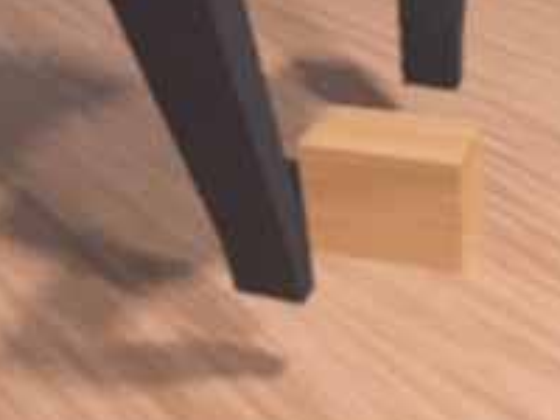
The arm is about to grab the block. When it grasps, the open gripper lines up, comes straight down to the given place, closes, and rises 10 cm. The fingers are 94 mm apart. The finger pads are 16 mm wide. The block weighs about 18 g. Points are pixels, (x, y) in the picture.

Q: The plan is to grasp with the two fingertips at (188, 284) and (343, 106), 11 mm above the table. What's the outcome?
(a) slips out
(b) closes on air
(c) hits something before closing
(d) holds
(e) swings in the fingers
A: b
